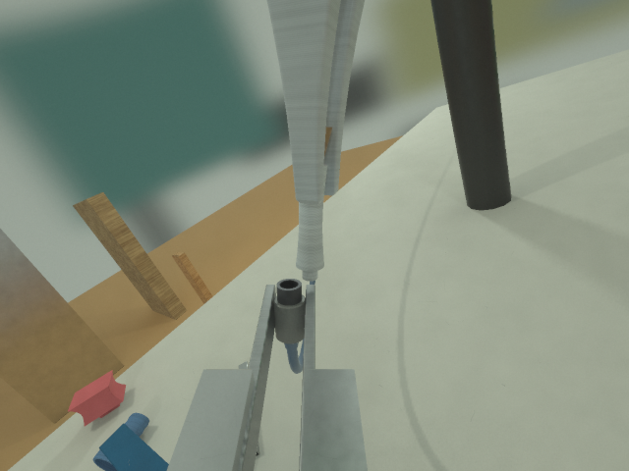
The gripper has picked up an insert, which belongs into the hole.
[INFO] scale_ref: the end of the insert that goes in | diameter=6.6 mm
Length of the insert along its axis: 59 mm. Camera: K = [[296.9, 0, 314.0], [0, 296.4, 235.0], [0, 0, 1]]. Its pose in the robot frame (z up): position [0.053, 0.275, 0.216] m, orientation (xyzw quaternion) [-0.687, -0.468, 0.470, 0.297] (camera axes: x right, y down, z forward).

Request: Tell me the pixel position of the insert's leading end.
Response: x=309, y=277
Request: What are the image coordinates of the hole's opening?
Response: x=289, y=284
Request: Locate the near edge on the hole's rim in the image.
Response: x=288, y=288
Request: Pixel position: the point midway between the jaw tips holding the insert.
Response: x=318, y=198
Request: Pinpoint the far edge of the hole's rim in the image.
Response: x=289, y=280
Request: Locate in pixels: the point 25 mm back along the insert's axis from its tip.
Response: x=310, y=220
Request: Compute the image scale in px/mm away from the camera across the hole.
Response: 1.2
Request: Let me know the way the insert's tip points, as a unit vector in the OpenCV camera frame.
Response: [-0.02, 0.94, 0.33]
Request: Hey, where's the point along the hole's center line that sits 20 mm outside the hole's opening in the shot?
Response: x=287, y=237
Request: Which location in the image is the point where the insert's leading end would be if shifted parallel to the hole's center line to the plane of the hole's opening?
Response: x=309, y=278
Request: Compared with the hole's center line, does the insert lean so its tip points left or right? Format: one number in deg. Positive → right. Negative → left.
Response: -1
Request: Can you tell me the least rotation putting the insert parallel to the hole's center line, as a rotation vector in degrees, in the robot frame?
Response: [1, -1, 0]
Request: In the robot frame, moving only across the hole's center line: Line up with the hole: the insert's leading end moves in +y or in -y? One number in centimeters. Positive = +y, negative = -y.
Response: -0.81
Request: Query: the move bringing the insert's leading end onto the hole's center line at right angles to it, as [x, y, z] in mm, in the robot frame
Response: [4.1, -8.1, 3.4]
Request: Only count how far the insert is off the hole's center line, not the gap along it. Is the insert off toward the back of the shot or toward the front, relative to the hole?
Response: Toward the back
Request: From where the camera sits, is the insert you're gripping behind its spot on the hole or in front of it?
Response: Behind
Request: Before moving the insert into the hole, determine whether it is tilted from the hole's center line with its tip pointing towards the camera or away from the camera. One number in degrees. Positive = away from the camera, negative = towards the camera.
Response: 1
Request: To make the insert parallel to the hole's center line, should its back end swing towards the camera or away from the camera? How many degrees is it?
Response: Away, 1°
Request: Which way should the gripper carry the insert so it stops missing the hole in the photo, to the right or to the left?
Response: It should carry it to the left.
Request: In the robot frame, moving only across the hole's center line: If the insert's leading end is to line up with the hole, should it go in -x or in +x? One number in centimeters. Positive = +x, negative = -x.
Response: 0.41
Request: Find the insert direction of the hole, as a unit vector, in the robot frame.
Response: [0.05, -0.37, -0.93]
